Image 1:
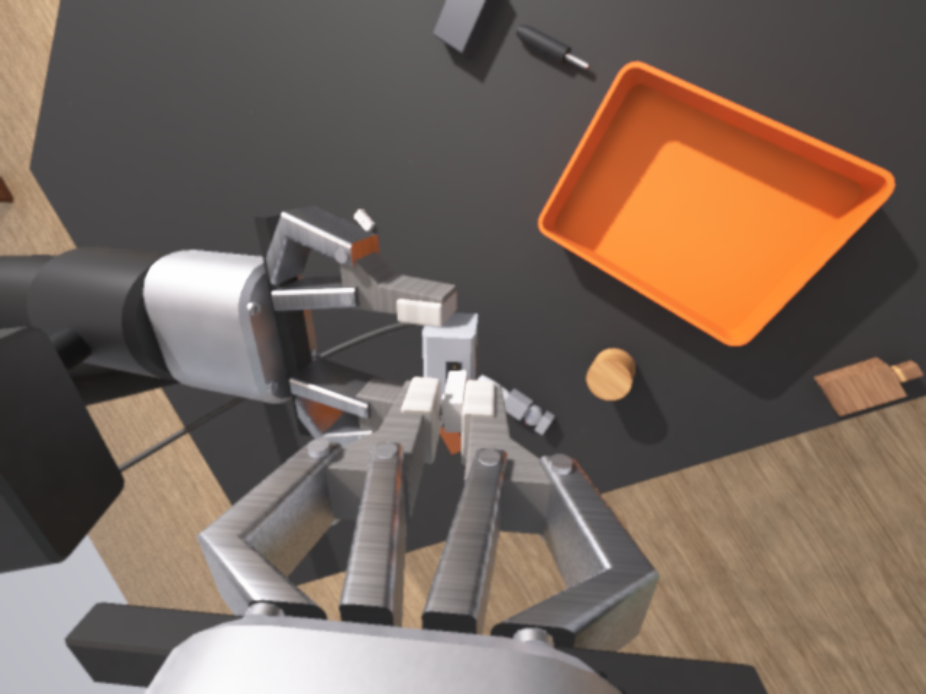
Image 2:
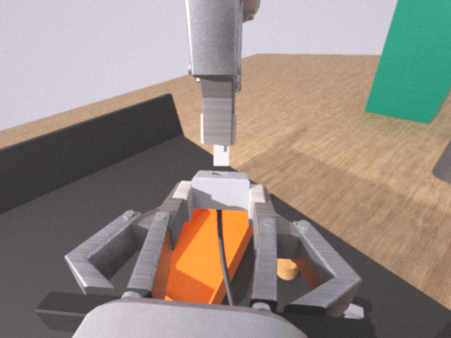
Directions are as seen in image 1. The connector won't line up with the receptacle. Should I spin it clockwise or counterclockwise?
Spin it 5.9° clockwise.
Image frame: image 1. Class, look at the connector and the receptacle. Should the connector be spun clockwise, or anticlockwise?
clockwise
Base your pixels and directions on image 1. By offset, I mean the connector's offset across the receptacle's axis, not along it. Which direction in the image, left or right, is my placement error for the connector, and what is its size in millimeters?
Right, 2.3 mm
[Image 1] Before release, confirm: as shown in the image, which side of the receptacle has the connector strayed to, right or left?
Right
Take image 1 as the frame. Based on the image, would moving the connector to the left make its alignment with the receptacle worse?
No
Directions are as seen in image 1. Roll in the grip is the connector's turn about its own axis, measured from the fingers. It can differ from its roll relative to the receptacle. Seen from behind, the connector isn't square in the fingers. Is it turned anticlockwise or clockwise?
anticlockwise
